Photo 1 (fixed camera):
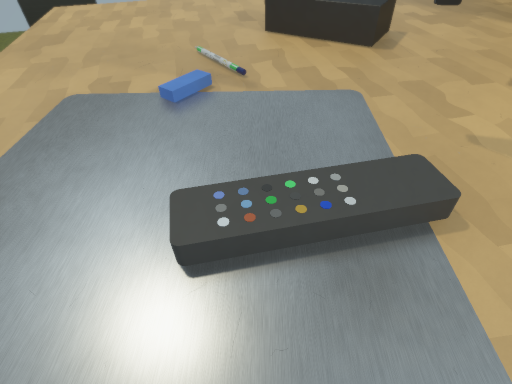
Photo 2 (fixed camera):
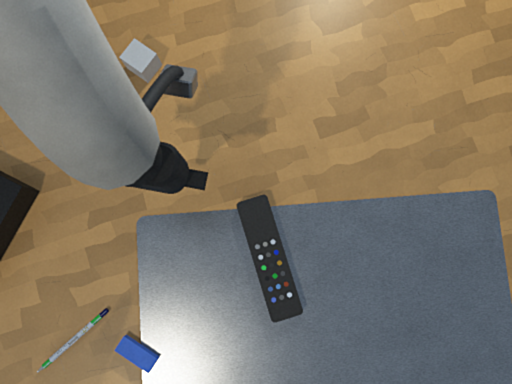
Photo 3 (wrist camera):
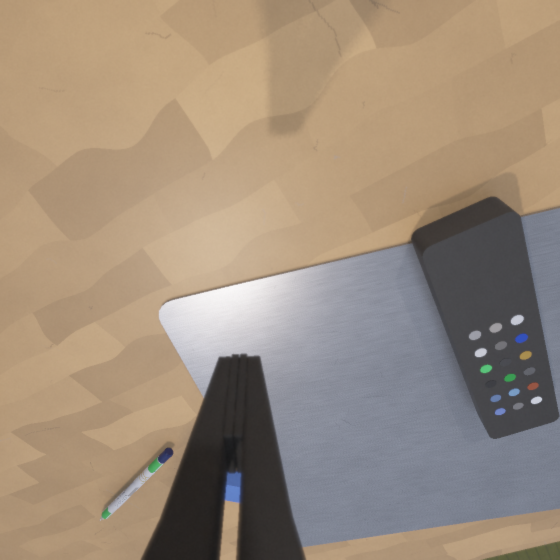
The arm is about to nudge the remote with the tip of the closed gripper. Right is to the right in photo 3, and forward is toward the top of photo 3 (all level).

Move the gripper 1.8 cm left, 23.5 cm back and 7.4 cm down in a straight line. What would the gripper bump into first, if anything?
Nothing
